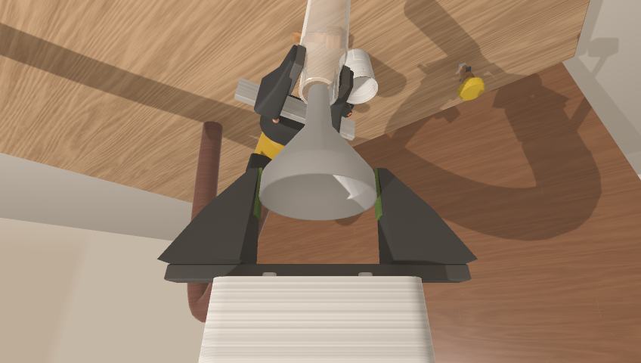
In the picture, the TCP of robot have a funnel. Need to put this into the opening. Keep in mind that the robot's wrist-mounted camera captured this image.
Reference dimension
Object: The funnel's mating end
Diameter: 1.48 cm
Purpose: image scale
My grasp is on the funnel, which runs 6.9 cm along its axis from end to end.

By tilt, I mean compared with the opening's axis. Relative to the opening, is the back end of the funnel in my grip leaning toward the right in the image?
Yes
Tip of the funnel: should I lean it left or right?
Right.
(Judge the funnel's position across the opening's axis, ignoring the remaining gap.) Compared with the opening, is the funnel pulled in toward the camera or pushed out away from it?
Pulled in
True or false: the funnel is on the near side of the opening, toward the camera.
True
